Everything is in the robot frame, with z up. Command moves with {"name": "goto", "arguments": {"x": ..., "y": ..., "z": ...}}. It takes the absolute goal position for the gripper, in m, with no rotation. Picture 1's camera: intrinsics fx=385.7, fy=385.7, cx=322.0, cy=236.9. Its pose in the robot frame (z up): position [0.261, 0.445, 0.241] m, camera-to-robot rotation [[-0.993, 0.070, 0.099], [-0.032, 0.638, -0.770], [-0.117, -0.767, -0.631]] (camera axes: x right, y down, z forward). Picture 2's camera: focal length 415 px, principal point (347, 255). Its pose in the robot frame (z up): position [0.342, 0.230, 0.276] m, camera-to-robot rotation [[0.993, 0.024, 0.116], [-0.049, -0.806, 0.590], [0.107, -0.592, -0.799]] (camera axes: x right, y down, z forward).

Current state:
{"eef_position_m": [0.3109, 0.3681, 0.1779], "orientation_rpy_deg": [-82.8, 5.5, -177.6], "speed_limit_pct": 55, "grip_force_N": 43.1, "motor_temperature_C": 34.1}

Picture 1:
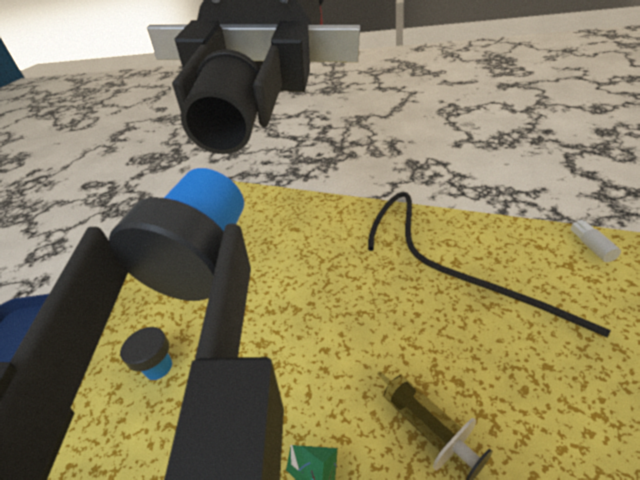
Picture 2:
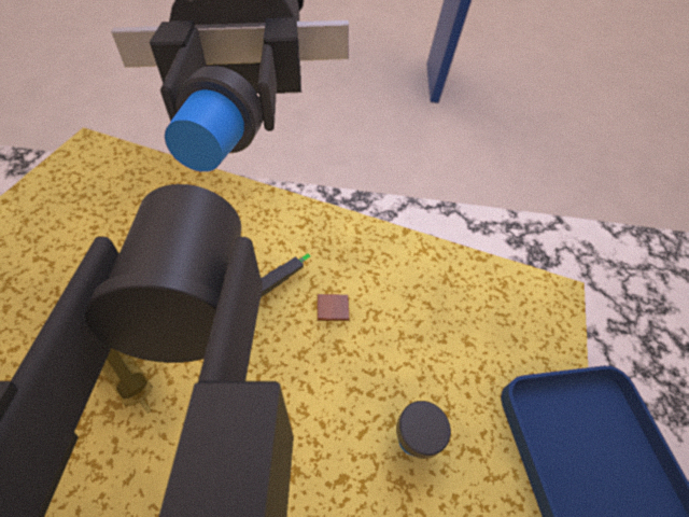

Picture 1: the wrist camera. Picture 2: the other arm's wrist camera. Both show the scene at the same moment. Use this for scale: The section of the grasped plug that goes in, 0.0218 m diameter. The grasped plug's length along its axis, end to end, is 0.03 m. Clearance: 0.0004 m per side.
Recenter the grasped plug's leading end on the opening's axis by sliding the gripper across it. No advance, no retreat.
{"name": "goto", "arguments": {"x": 0.3180, "y": 0.3683, "z": 0.1796}}
